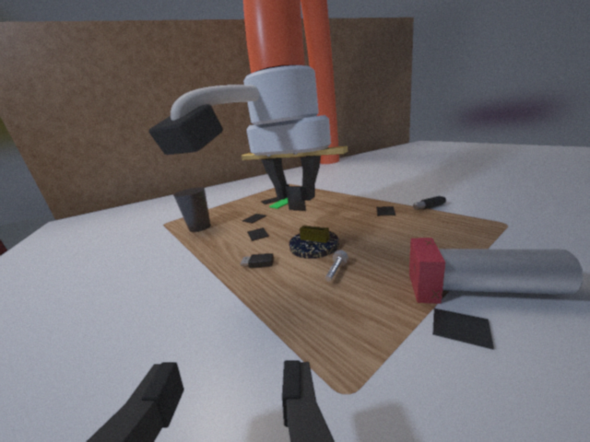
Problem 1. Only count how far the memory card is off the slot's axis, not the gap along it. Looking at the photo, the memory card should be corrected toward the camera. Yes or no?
Yes
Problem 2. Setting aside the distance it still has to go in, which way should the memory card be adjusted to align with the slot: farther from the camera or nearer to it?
Nearer
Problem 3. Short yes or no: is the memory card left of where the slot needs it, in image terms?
Yes
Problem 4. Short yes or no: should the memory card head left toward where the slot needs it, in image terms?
No
